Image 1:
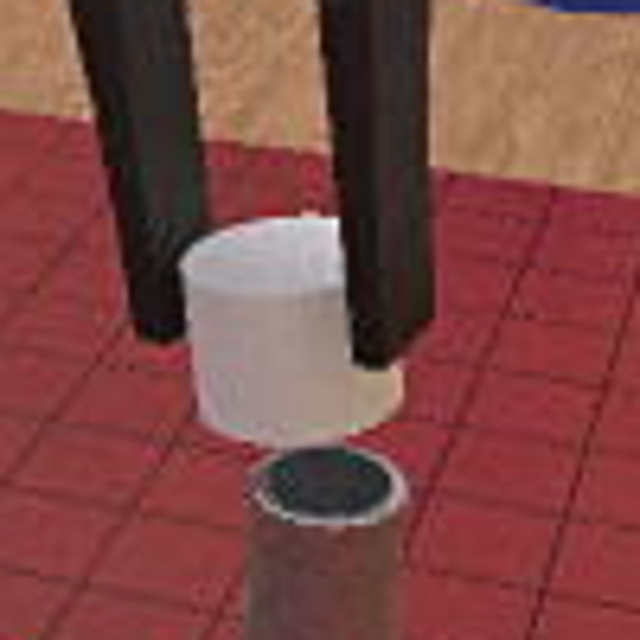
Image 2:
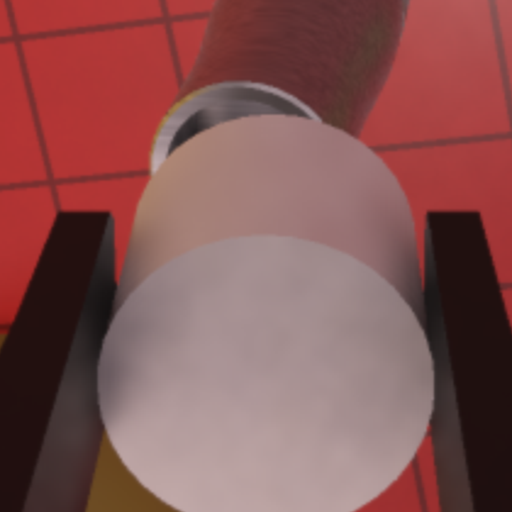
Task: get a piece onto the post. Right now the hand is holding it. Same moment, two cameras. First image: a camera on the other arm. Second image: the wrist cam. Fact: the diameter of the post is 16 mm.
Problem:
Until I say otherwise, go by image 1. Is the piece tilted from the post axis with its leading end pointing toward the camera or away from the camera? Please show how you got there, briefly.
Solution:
Leading end at (300, 400)
10 mm back along its center line: (291, 310)
If it were straight, that would be at (304, 313)
The difference has a component of 2.8 px away from the camera
At about 4.61 px/mm, that's 2.8 / 4.61 = 0.6 mm
Its back end leans asin(0.6 / 10) = 3° that way, so its leading end points toward the camera
Answer: Toward
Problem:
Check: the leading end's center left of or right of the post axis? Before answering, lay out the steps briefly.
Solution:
Leading end at (300, 400), post at (328, 480)
Gap along the axis ≈ 8.1 mm
Pushed straight on, it lands at (297, 467)
Its miss has a component of 31.5 px left
Scale that way ≈ 9.75 px/mm
Offset = 31.5 / 9.75 = 3.2 mm
Answer: Left
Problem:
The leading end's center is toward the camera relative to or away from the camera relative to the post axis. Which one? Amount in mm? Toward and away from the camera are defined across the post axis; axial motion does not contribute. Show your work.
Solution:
Image 1: leading end at (300, 400), post at (328, 480)
Image 2: leading end at (274, 243), post at (245, 176)
Let g be the gap along the axis, d the offset away from image 1's camera, and s the offset to the right in image 1
s ≈ -3.2 mm
In image 1 it looks 8.0 mm out along the axis: 0.85 g + 0.53 d = 8.0
In image 2 it looks 3.8 mm across the axis (right is positive): 0.71 d - 0.71 s = 3.8
Solving: g = 8.1 mm, d = 2.2 mm
Answer: Away, 2.2 mm
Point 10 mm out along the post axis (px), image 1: (333, 396)
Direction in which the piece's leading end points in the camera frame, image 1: [0.14, 0.91, 0.39]
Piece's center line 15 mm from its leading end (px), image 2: (266, 376)
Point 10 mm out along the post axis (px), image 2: (217, 245)
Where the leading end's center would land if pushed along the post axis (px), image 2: (292, 187)
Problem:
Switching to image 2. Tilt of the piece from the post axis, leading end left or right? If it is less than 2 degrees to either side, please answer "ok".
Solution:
Left
